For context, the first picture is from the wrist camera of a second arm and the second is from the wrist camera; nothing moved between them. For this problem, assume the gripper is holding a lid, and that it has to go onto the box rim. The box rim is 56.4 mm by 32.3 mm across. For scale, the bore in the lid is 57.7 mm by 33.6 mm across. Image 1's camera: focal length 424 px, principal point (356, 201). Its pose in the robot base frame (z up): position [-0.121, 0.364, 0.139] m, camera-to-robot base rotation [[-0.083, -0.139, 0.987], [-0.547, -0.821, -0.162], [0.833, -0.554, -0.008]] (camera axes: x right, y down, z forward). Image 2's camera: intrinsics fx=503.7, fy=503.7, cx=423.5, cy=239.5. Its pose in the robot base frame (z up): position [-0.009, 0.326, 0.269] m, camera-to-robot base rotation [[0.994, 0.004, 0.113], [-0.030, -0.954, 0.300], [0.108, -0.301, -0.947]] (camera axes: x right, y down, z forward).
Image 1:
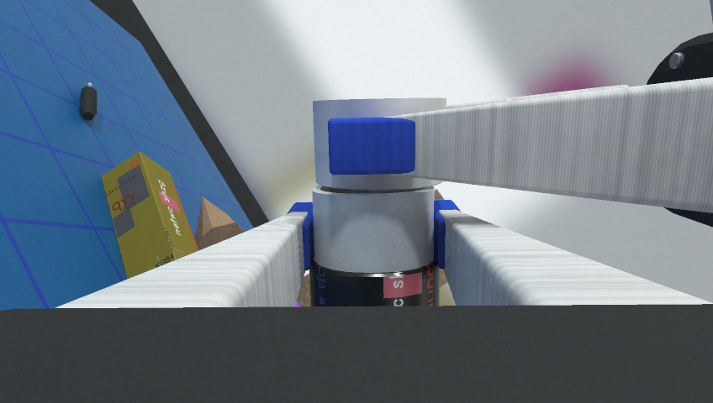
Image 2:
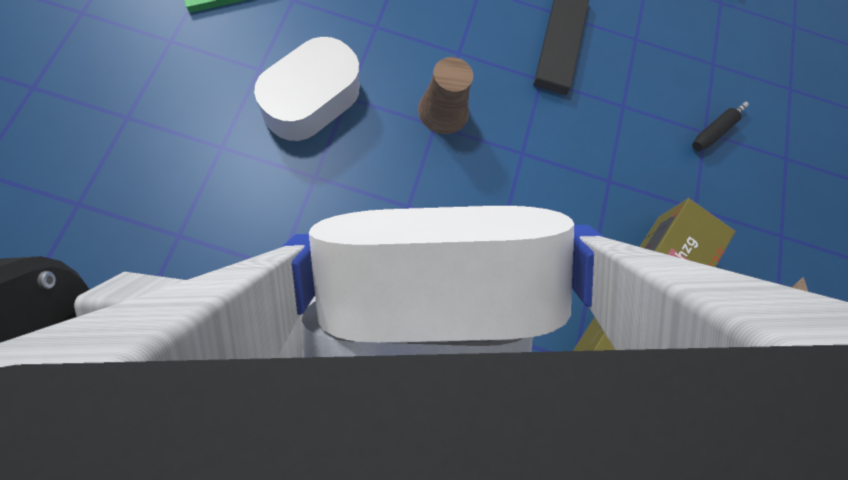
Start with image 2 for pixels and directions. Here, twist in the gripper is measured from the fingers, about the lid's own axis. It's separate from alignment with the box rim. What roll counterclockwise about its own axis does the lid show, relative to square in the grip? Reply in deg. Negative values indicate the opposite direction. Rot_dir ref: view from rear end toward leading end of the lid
0
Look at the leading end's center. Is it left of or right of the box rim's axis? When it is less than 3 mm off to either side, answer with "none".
Right
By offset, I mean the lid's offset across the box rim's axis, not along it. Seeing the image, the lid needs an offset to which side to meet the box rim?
The left
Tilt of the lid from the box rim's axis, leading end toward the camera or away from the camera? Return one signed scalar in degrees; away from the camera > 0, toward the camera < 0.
0
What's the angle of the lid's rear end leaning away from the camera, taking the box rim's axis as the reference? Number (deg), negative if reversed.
0
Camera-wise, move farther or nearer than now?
Farther
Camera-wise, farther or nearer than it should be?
Nearer
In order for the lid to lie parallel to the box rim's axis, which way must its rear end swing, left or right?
Right
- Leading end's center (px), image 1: (379, 172)
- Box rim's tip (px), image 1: (372, 183)
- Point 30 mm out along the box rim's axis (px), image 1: (370, 79)
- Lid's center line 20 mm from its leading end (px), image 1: (378, 106)
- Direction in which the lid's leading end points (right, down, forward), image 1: [0.02, 0.98, 0.21]
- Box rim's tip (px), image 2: (417, 314)
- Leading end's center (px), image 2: (442, 308)
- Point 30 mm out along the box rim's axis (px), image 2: (421, 195)
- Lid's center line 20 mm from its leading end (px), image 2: (440, 229)
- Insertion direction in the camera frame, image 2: [-0.03, 0.97, 0.25]
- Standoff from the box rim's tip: 2.7 mm
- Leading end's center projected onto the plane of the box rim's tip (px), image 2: (442, 319)
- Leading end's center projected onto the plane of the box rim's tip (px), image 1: (379, 181)
